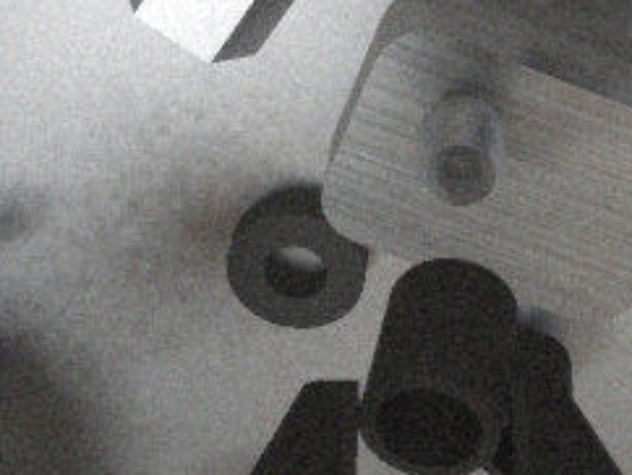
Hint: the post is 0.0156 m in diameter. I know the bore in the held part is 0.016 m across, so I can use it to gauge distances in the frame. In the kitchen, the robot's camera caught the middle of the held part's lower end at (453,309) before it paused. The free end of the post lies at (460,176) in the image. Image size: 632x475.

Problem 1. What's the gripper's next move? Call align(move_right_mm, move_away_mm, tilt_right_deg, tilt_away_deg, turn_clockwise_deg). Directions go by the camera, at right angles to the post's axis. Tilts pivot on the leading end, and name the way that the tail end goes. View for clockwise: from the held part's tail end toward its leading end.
align(0.2, -9.3, 6, -3, 0)

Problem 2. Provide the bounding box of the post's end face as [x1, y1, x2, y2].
[425, 145, 495, 206]

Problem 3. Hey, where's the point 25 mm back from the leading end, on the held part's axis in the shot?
(431,416)

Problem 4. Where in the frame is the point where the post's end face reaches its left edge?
(425,175)

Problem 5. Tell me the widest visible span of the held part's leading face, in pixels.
130 px

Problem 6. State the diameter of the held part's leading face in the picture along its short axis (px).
99 px

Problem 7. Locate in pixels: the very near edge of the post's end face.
(461,145)

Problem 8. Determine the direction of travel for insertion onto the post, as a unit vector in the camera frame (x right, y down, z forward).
[0.06, -0.64, 0.77]

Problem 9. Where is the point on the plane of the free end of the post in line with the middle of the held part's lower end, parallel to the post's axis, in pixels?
(457,222)
